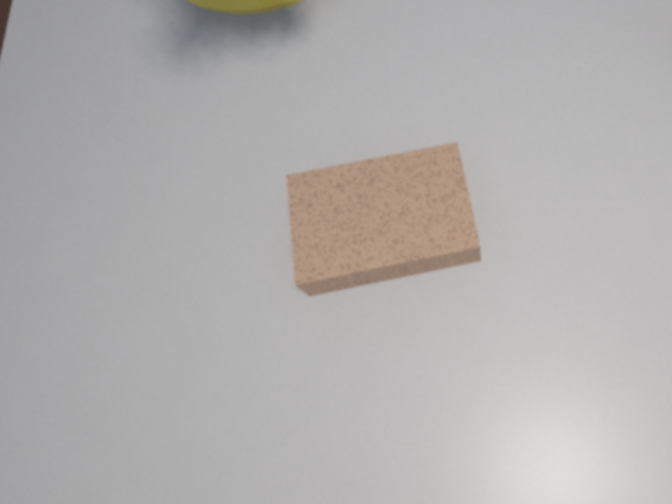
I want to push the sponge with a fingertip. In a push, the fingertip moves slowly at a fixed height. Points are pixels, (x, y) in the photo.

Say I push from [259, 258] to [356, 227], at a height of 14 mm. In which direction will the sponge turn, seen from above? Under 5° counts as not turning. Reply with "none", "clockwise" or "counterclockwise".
none
